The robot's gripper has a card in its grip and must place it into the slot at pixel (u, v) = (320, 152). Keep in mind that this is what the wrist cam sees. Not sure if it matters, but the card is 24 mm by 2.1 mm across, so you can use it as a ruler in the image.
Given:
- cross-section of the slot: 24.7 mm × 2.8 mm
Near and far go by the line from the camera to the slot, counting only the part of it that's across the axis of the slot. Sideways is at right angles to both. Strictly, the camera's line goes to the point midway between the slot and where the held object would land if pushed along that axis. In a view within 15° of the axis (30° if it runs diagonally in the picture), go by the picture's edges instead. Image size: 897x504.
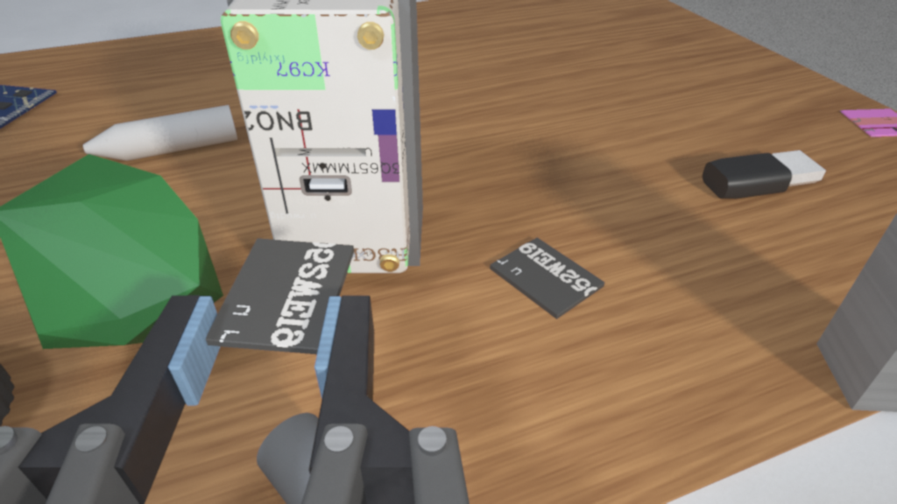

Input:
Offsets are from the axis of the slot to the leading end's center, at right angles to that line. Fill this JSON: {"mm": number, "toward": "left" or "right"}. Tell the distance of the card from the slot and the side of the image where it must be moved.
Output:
{"mm": 3.1, "toward": "left"}

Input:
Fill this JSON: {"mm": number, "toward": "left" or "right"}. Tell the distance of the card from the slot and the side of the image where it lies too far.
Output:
{"mm": 3.1, "toward": "right"}

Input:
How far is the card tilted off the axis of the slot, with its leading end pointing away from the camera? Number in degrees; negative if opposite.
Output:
-4.1

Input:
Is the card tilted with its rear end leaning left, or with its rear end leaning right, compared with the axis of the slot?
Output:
Left

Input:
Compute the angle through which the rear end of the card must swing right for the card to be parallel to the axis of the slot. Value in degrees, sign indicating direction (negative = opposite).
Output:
4.9

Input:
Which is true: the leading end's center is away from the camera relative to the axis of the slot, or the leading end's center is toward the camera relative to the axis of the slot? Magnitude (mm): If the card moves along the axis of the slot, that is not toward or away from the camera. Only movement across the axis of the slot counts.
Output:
7.3 mm away

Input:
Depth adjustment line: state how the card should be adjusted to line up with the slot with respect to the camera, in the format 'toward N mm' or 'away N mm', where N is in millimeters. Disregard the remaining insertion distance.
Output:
toward 7.3 mm

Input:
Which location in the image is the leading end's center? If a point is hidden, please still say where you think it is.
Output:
(306, 244)

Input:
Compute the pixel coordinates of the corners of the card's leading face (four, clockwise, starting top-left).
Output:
(257, 237), (353, 244), (354, 250), (259, 244)

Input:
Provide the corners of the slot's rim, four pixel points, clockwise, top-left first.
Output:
(274, 147), (365, 147), (366, 156), (276, 156)

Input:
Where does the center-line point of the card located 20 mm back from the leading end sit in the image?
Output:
(280, 304)

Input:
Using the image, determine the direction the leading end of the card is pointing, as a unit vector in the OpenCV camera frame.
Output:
[0.11, -0.67, 0.73]

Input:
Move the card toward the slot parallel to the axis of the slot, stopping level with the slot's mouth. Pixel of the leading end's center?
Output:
(325, 176)

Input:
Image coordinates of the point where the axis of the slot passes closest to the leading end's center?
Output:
(299, 218)
